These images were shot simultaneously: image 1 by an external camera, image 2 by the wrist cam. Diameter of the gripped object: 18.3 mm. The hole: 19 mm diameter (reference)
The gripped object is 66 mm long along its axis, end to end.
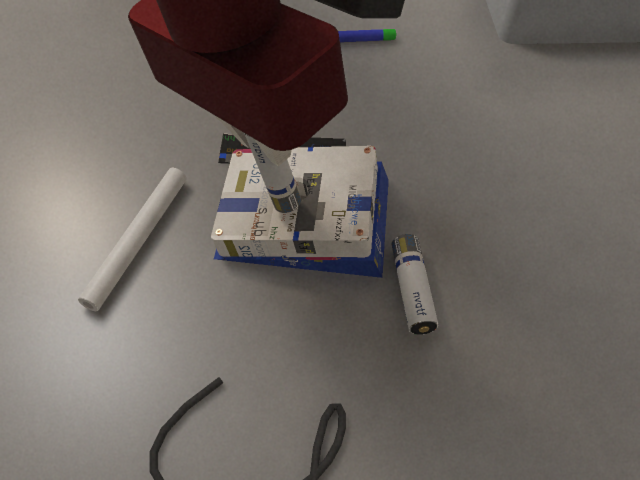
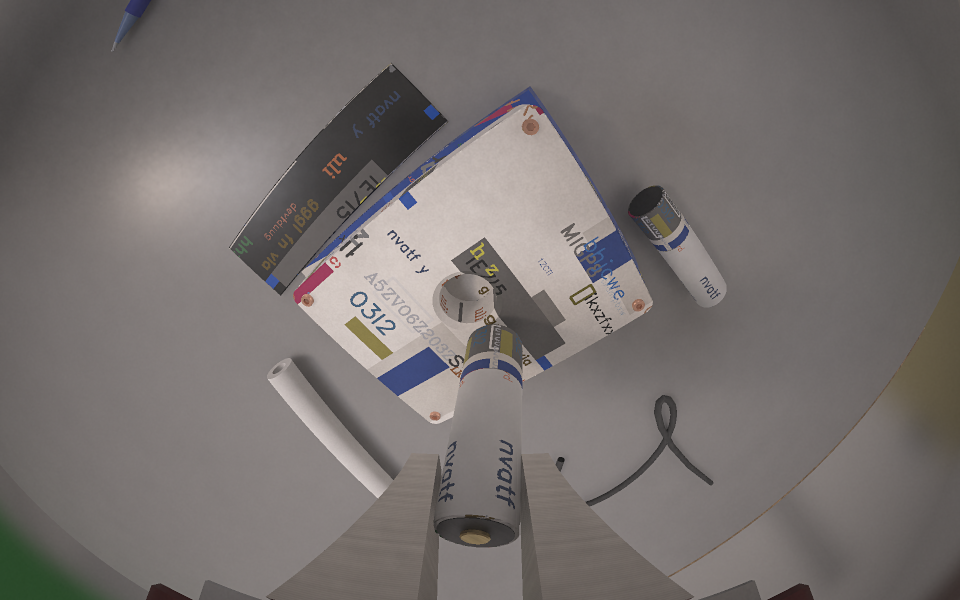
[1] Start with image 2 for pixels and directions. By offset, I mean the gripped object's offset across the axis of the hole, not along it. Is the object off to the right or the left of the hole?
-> It's off to the right.
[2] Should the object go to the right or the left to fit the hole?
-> It should go to the left.
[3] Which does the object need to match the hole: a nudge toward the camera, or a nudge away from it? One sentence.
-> It needs a nudge toward the camera.
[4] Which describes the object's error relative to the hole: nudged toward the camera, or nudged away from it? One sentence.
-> It's nudged away from the camera.
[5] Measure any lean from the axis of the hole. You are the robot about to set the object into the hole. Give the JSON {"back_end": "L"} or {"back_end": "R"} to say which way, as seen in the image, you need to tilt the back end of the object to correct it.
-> {"back_end": "R"}
